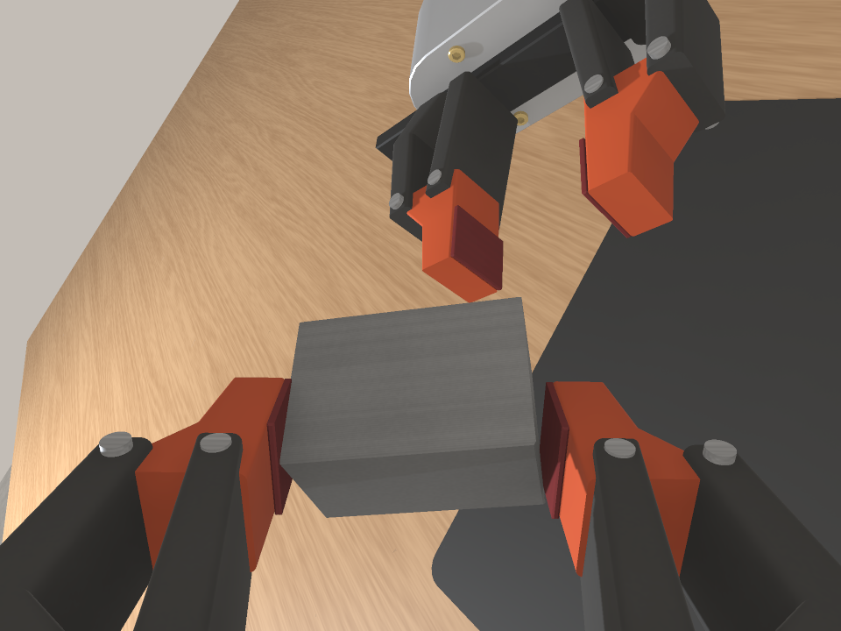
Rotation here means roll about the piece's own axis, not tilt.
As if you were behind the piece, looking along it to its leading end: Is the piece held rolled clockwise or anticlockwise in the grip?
Anticlockwise

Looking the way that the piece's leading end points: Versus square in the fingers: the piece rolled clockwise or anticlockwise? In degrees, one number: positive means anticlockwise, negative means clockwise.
+12

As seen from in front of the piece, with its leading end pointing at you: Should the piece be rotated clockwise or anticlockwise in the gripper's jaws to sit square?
Anticlockwise

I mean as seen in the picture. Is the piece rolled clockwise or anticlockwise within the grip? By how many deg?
12° anticlockwise

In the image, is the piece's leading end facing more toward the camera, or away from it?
Away
